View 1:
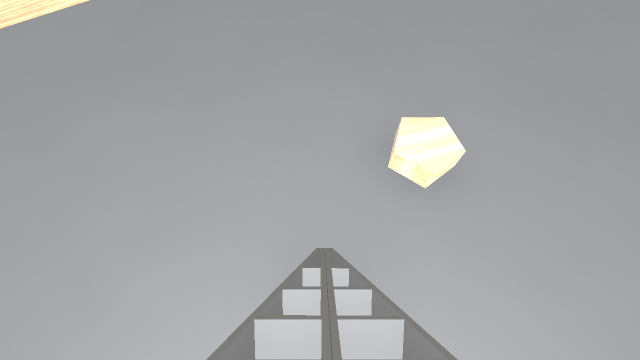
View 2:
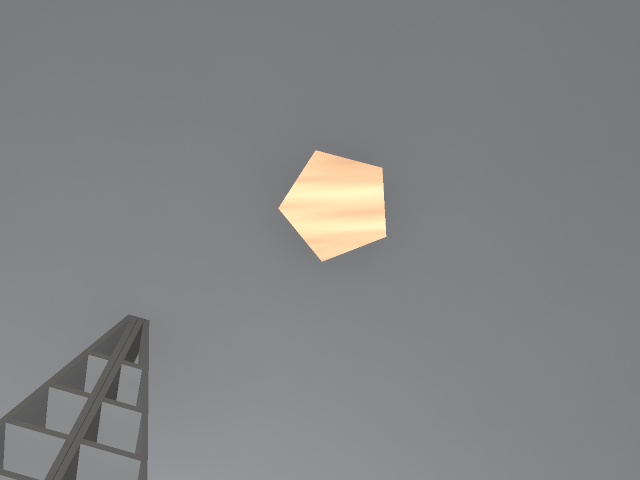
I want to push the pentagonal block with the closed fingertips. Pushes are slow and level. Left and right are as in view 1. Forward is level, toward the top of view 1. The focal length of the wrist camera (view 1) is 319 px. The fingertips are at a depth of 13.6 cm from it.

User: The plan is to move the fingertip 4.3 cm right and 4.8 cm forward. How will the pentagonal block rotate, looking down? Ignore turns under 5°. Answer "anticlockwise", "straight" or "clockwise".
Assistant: straight

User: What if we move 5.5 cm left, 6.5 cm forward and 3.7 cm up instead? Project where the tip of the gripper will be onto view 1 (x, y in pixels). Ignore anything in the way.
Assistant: (192, 85)
